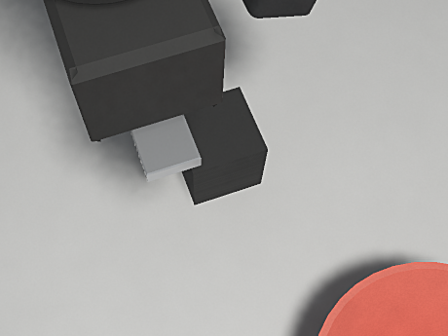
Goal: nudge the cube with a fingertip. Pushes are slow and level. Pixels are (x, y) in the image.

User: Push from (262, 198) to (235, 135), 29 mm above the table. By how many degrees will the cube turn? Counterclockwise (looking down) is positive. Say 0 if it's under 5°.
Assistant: 26
